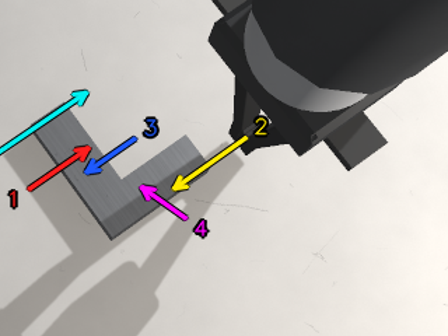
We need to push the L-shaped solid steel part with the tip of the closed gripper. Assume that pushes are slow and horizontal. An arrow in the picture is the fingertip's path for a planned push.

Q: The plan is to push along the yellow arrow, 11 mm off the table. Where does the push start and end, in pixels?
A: From (245, 138) to (174, 188)

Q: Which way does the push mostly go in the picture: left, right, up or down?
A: left

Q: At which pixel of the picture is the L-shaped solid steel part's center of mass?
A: (115, 173)

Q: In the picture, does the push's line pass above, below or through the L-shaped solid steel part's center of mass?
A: Below it

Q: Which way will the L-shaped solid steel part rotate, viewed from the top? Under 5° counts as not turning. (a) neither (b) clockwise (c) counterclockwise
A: b
